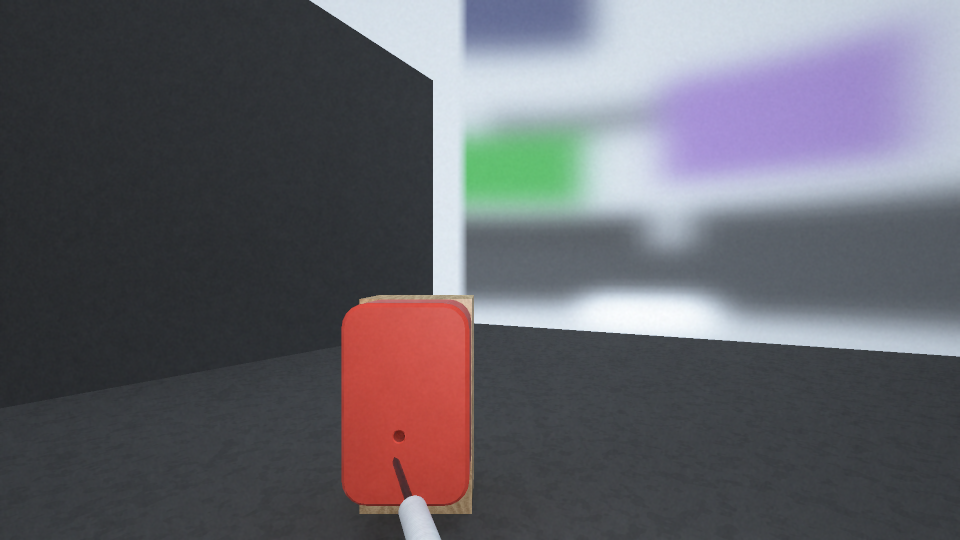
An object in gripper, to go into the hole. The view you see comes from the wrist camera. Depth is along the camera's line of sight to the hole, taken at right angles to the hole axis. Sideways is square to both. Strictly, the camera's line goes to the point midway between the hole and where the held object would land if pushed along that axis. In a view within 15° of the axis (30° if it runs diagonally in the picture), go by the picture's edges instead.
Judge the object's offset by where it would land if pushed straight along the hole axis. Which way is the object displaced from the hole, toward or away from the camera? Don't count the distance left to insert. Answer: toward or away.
away

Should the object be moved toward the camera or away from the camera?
toward the camera

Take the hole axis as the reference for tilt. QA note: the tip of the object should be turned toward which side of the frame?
Right
